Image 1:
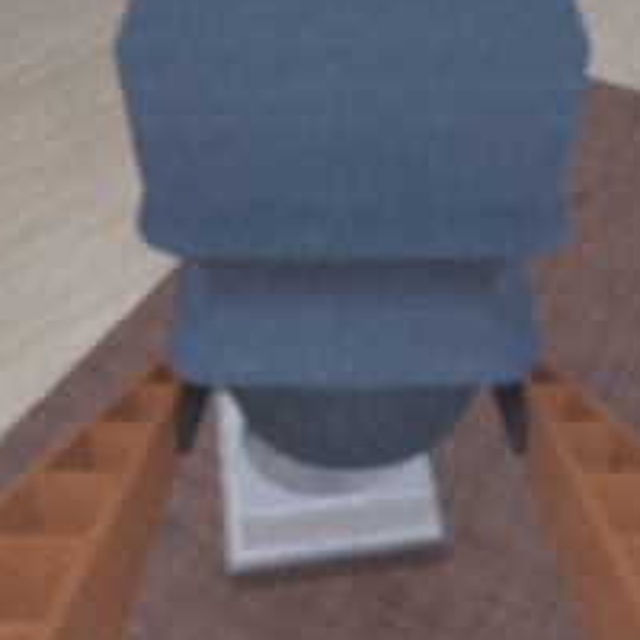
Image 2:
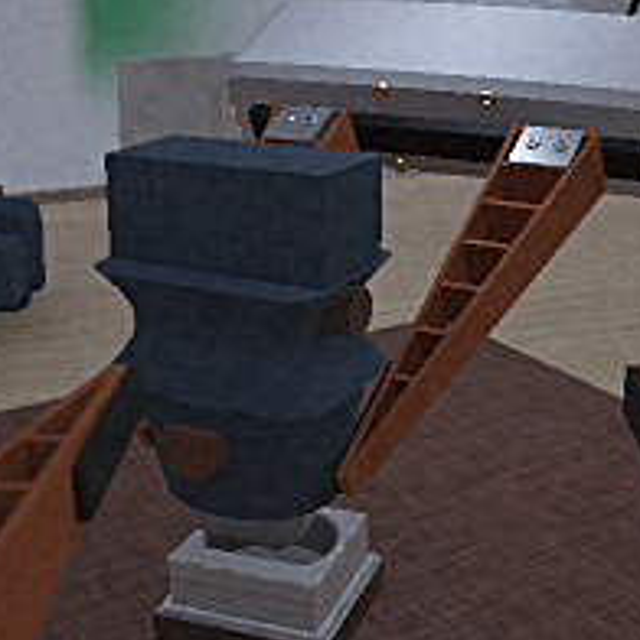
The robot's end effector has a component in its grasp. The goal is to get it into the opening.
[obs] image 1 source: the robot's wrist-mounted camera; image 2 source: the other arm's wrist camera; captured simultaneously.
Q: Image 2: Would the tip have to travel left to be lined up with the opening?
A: no
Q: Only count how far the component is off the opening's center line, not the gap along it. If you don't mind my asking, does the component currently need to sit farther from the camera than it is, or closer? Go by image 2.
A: closer
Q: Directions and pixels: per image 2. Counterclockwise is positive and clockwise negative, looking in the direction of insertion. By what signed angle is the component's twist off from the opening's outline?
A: -9°
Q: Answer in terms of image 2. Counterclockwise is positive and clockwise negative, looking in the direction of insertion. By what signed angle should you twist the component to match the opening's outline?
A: +9°
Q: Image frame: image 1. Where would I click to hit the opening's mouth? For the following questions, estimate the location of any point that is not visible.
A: x=323, y=423
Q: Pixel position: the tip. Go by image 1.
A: x=351, y=429
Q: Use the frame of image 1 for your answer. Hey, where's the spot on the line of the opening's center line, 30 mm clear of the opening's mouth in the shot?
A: x=319, y=322
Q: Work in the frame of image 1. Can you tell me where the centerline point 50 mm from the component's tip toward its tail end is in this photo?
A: x=351, y=243
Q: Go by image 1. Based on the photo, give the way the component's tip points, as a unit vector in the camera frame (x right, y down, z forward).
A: [0.00, 0.68, 0.73]
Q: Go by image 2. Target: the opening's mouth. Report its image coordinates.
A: x=270, y=535
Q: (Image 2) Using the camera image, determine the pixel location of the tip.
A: x=253, y=526
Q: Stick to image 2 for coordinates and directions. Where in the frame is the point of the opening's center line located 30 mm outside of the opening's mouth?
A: x=266, y=422
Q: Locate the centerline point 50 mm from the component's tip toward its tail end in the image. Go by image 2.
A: x=245, y=335
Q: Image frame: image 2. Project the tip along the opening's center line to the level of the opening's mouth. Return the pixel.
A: x=253, y=527
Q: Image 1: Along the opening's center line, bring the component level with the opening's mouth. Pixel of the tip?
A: x=351, y=429
